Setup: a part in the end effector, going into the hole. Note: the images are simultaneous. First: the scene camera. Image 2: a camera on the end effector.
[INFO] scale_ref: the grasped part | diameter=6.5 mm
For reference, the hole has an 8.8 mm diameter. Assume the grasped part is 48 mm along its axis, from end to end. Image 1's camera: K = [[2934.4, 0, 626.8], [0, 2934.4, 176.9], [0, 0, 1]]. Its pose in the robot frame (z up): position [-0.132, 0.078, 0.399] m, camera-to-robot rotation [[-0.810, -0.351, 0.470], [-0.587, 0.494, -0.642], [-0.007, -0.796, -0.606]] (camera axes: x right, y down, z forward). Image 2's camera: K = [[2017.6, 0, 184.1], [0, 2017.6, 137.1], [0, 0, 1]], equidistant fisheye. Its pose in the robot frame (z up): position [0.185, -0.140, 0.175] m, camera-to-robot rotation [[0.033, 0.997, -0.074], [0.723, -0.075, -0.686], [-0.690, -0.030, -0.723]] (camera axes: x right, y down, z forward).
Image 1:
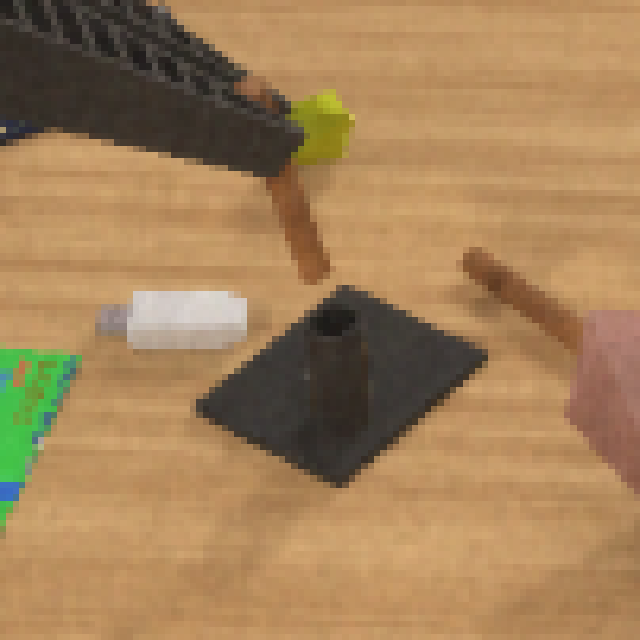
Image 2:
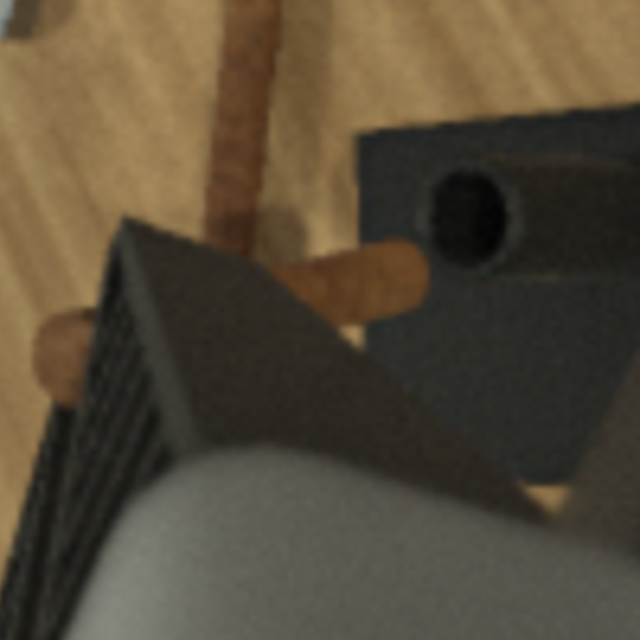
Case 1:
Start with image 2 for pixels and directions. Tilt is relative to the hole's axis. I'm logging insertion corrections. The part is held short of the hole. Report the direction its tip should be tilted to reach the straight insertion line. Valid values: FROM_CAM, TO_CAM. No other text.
TO_CAM
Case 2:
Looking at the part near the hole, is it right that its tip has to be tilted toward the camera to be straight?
Yes
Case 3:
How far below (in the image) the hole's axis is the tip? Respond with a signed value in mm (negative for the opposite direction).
5.0
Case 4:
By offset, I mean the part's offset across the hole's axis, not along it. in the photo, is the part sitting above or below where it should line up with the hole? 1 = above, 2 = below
2
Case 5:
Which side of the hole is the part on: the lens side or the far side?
the far side
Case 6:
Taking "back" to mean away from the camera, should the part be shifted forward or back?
forward
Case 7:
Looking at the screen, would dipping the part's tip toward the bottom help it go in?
Yes
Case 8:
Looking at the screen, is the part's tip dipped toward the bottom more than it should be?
No
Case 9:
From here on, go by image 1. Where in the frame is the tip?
(315, 272)
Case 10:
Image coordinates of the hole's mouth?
(333, 320)
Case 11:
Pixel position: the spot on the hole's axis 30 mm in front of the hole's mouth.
(323, 200)
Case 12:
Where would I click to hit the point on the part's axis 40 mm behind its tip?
(261, 120)
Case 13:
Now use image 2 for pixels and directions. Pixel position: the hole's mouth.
(466, 218)
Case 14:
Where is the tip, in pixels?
(397, 275)
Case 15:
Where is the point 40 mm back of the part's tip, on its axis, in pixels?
(138, 342)
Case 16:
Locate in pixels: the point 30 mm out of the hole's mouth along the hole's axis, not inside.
(249, 218)
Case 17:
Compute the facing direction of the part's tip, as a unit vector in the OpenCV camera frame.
[0.56, -0.06, 0.83]
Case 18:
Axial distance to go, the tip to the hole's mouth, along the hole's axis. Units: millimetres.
9.0 mm
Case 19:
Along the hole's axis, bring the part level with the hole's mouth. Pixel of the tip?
(456, 273)
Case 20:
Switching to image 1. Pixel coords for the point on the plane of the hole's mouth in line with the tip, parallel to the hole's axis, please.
(318, 307)
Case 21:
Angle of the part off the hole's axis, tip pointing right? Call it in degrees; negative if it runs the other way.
11
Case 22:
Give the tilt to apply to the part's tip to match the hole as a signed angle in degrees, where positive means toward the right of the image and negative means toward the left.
-11°
